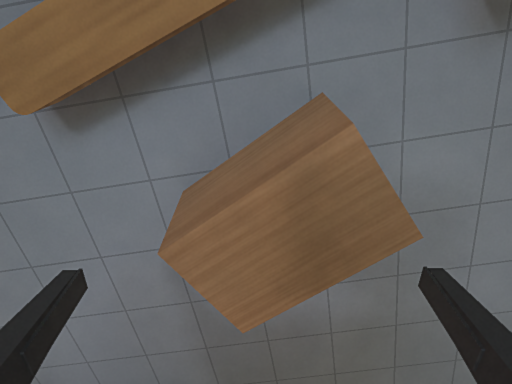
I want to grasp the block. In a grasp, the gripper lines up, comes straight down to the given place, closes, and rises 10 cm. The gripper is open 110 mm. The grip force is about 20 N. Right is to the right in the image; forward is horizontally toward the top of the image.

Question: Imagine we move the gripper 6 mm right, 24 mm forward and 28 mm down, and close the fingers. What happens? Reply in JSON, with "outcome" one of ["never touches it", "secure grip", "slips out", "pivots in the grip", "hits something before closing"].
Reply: {"outcome": "slips out"}
